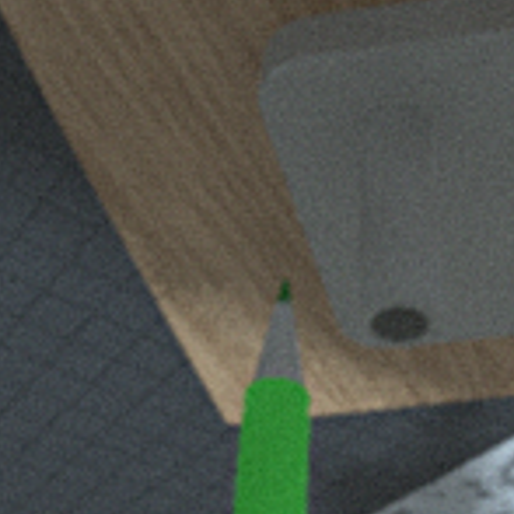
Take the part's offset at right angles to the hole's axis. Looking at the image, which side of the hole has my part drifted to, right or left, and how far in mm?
Left, 16.1 mm
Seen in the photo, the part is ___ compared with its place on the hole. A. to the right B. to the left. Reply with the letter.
B
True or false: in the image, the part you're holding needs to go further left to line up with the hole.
False
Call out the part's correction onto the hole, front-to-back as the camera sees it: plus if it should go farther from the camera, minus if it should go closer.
+23.0 mm
